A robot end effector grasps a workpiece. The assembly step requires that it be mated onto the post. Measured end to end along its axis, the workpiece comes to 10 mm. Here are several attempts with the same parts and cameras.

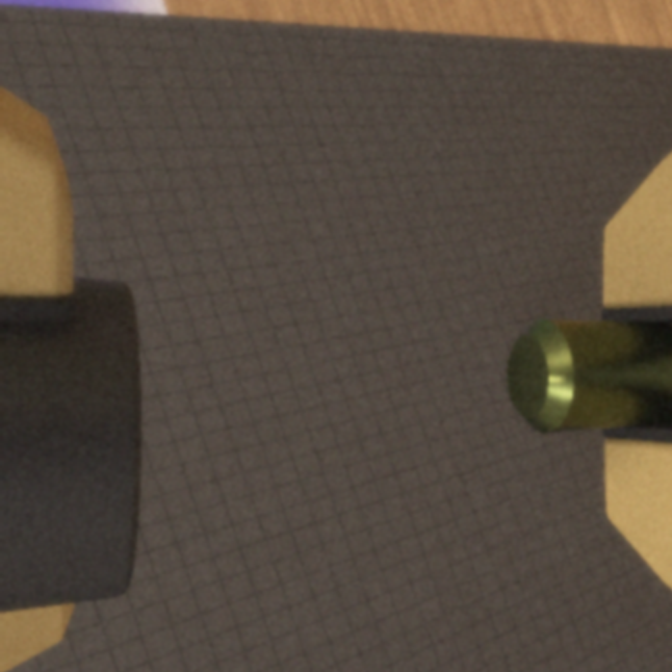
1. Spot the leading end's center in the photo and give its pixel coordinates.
(124, 437)
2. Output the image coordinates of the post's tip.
(527, 376)
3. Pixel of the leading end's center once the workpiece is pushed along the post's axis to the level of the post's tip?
(509, 413)

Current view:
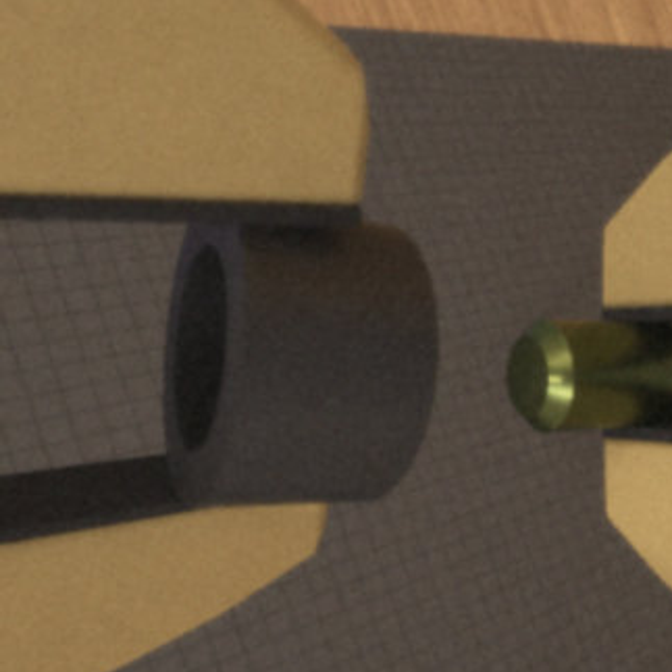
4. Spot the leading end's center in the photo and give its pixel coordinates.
(375, 363)
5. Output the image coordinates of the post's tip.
(527, 376)
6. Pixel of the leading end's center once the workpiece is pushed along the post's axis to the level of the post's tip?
(529, 361)

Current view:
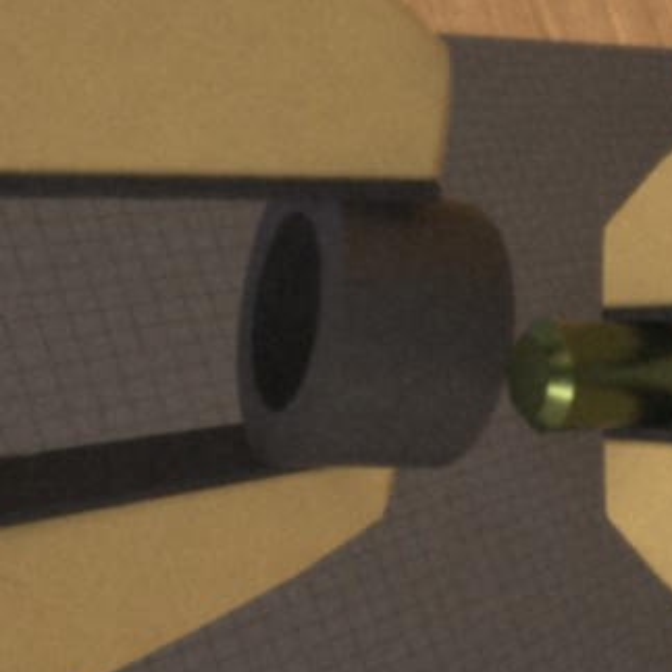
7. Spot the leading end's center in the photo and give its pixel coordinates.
(443, 335)
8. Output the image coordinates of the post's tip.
(527, 376)
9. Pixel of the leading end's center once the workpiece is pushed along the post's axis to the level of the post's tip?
(538, 336)

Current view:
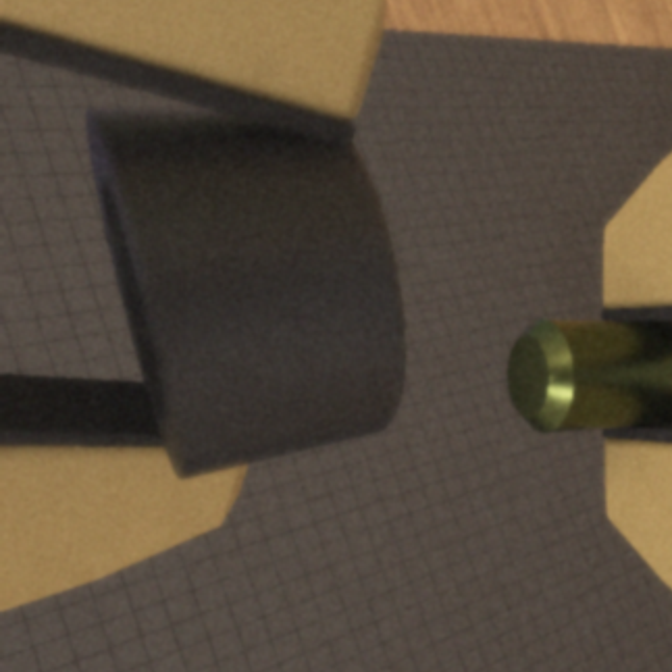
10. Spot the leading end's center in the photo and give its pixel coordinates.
(345, 279)
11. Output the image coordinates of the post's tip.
(527, 376)
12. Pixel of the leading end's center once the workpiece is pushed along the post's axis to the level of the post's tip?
(565, 291)

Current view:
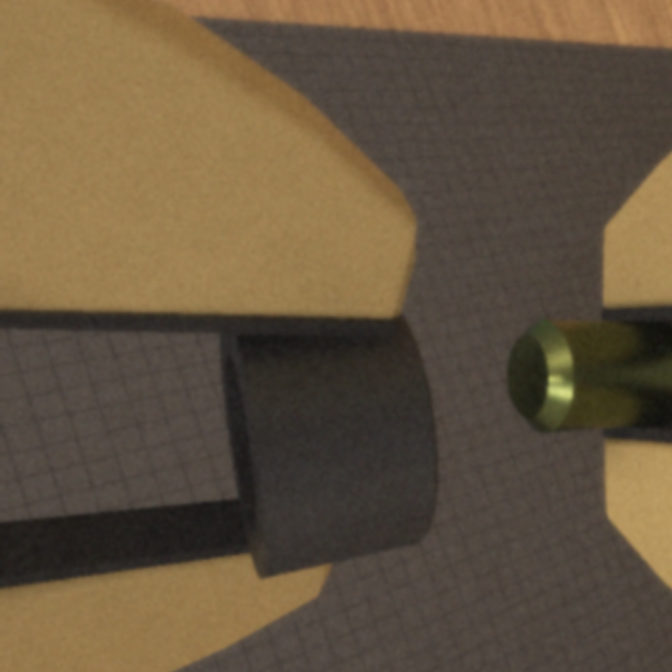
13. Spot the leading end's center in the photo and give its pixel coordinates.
(398, 421)
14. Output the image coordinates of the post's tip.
(527, 376)
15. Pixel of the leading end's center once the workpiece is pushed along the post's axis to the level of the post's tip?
(501, 415)

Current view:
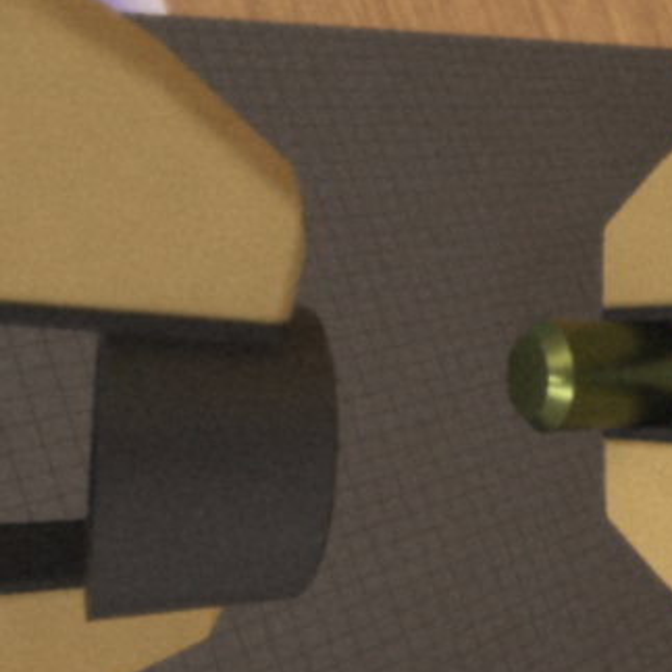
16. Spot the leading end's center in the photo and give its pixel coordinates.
(298, 449)
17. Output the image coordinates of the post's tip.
(527, 376)
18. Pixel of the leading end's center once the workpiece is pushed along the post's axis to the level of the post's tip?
(528, 431)
